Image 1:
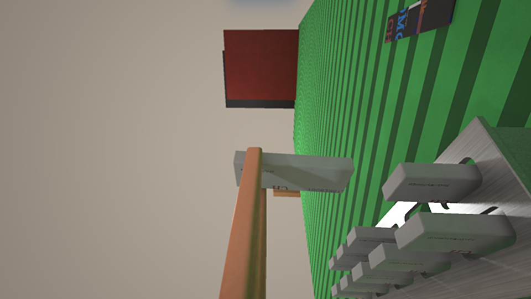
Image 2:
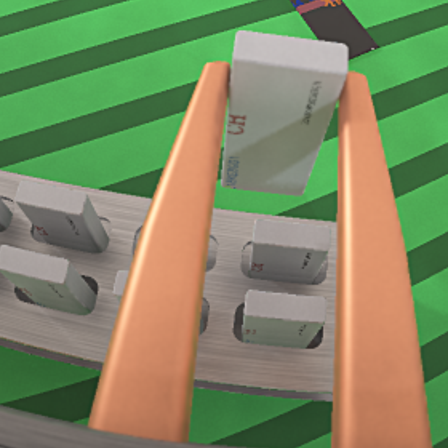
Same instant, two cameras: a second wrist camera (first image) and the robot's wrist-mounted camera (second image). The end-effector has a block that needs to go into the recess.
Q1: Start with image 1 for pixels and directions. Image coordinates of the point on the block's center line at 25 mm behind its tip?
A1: (293,173)
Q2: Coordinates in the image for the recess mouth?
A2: (416,217)
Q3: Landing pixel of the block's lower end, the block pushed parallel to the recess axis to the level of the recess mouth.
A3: (435,179)
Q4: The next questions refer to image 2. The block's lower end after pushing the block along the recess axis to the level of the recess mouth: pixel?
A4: (256,234)
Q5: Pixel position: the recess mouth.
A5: (174,248)
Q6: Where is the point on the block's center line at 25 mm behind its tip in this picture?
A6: (274,129)
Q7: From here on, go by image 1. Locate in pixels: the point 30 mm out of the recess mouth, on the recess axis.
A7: (357,215)
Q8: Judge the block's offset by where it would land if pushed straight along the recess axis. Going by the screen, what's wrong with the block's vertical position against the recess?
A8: It's high
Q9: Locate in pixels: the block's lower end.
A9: (347,176)
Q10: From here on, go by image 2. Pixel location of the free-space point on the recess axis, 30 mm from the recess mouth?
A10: (165,211)
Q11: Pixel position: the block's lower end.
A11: (263,179)
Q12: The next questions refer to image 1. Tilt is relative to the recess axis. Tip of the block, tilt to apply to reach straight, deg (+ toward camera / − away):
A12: 2°
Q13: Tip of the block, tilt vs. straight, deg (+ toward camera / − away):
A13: -2°
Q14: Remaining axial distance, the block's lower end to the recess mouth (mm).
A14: 40.0 mm
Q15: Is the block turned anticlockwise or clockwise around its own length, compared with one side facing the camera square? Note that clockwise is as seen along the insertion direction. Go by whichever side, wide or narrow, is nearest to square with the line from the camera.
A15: anticlockwise
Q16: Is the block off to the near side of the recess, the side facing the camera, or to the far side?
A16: near
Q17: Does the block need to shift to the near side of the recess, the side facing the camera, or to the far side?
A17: far
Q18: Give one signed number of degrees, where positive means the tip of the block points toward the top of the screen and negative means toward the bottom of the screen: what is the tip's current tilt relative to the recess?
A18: -2
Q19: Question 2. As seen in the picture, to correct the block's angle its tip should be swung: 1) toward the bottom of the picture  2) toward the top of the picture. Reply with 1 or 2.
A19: 2
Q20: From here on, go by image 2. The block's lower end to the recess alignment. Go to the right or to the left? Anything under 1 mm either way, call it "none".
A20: left
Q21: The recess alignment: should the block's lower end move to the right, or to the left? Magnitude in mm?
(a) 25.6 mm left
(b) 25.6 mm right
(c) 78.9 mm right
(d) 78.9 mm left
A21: a
